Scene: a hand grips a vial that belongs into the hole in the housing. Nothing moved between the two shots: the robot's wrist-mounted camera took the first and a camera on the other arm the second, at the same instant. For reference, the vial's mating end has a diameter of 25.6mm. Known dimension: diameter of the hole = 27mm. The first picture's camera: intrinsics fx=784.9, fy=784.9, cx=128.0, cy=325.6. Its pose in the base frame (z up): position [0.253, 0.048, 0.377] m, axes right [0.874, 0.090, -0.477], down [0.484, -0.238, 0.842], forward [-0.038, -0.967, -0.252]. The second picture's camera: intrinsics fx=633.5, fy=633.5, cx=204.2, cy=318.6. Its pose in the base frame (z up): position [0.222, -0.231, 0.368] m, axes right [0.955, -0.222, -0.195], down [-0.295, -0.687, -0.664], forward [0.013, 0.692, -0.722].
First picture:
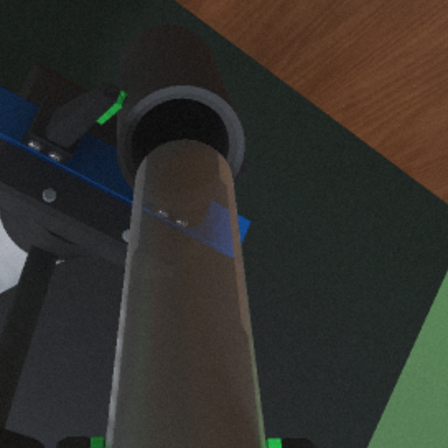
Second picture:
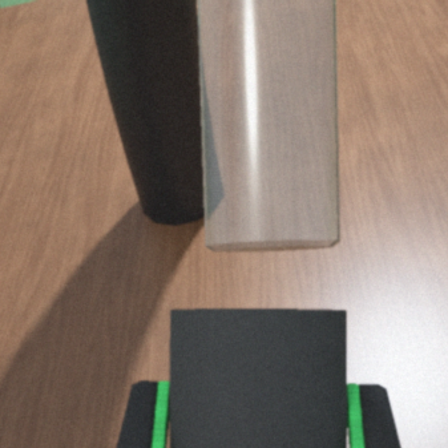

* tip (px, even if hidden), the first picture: (183, 184)
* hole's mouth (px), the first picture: (180, 150)
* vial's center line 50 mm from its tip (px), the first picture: (184, 286)
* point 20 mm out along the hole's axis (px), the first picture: (185, 177)
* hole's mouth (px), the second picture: (257, 310)
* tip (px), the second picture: (272, 249)
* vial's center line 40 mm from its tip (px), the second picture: (266, 34)
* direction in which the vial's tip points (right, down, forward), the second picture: [0.03, 1.00, 0.07]
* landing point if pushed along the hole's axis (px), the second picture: (272, 309)
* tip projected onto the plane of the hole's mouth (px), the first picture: (181, 168)
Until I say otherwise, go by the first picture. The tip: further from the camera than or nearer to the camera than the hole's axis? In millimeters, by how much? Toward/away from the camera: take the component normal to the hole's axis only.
further, 5 mm
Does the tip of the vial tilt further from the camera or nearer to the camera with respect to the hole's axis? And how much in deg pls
nearer, 2 deg
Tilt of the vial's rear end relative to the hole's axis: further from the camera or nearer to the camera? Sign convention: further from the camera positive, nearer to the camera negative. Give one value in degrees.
+2
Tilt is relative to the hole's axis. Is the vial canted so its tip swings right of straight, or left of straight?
Right
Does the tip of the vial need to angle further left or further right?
Further left
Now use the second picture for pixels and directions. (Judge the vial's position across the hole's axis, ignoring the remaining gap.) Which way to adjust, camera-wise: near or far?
Far.
